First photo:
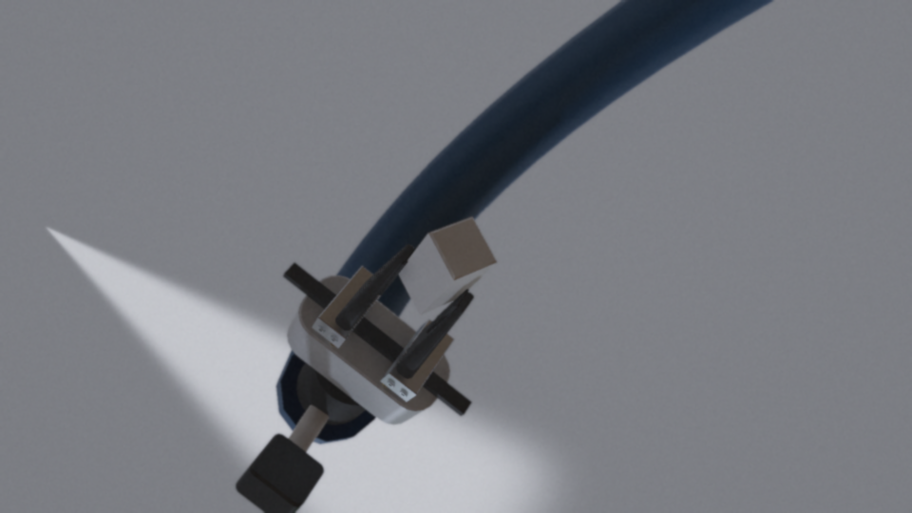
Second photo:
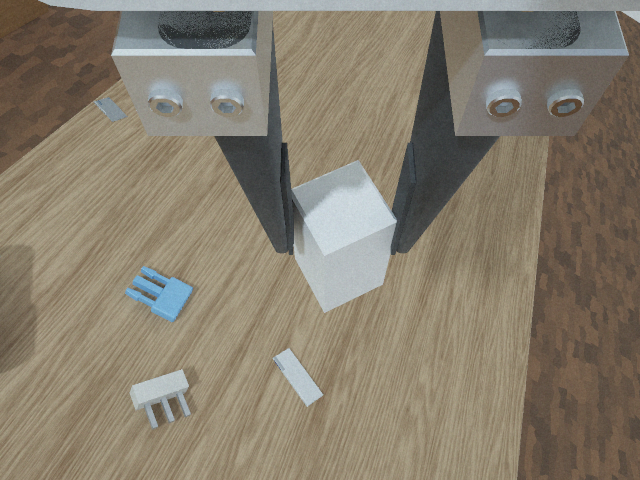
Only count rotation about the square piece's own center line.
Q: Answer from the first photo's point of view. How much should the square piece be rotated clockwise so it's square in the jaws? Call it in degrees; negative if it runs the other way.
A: -27
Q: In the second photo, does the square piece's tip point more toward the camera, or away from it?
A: Away
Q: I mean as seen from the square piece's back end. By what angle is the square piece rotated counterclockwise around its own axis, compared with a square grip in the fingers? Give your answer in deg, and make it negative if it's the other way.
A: +27
